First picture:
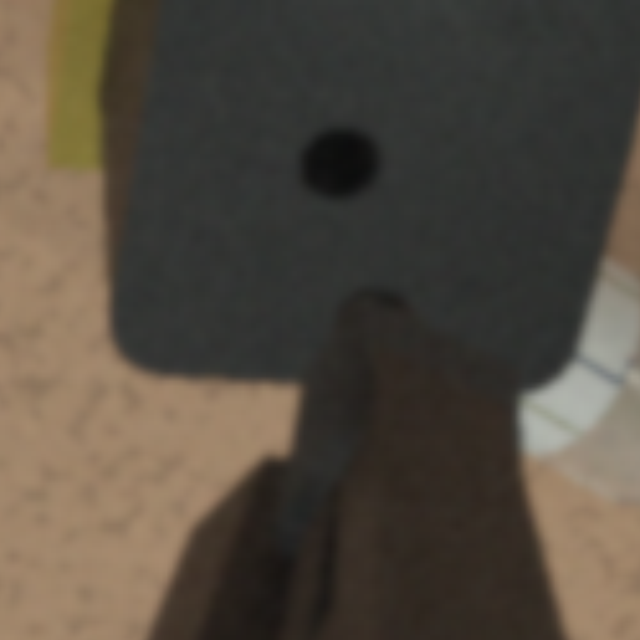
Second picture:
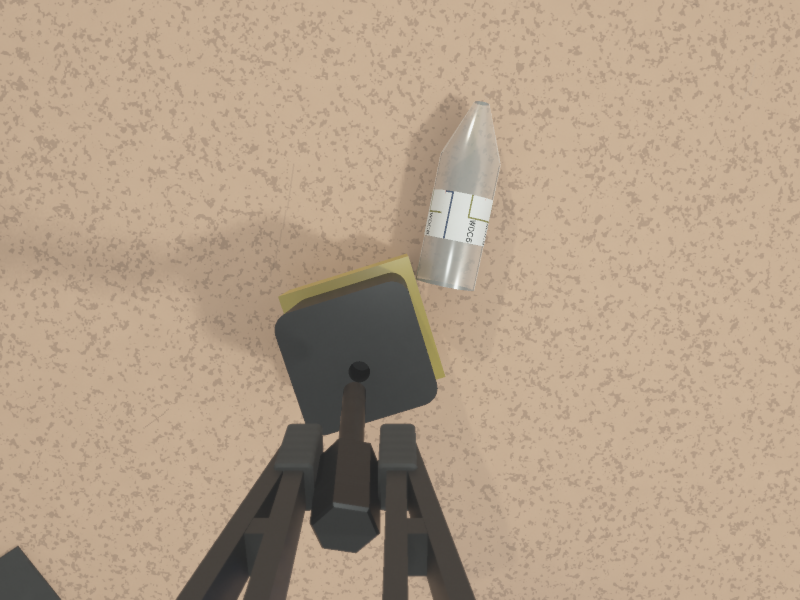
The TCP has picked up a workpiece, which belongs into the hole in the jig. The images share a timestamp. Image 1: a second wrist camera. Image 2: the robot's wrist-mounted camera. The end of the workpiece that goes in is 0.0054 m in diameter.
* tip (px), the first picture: (378, 327)
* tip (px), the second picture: (354, 391)
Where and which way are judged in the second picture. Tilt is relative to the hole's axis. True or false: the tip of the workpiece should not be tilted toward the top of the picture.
True
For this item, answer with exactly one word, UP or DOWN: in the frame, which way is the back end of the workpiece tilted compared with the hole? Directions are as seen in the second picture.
DOWN
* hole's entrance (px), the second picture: (359, 371)
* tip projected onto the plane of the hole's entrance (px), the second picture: (359, 371)
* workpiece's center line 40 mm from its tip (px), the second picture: (345, 520)
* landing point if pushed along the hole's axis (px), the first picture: (340, 163)
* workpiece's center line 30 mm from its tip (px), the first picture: (287, 613)
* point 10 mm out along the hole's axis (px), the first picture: (357, 242)
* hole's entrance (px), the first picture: (339, 163)
